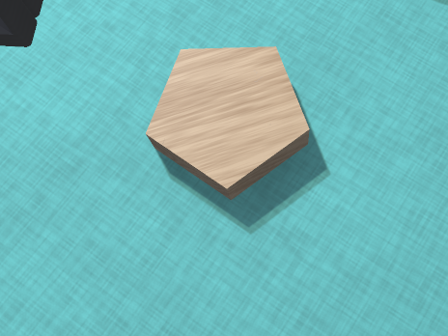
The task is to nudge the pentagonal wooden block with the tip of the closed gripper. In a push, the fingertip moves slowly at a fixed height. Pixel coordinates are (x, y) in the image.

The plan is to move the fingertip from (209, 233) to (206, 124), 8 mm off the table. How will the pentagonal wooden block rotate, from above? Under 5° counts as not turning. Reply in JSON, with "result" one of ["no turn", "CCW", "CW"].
{"result": "CW"}

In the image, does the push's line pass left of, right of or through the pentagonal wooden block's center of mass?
Left of it

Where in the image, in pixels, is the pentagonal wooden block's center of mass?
(229, 115)

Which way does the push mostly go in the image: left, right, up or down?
up
